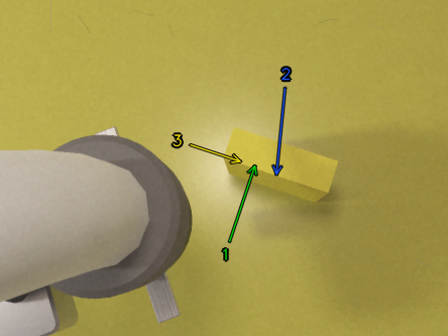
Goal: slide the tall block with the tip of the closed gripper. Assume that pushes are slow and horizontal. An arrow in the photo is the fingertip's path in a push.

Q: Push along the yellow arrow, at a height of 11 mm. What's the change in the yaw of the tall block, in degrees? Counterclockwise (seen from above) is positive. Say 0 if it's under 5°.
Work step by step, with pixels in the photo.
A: The push goes from [190, 144] to [240, 161].
In the photo, it goes mostly right.
The center of mass is at [278, 168]. Projected to the push's height, it's at [276, 173].
The push's line passes through the center of mass.
Pushing right, through the center of mass, slides it with almost no turn.
Answer: 0
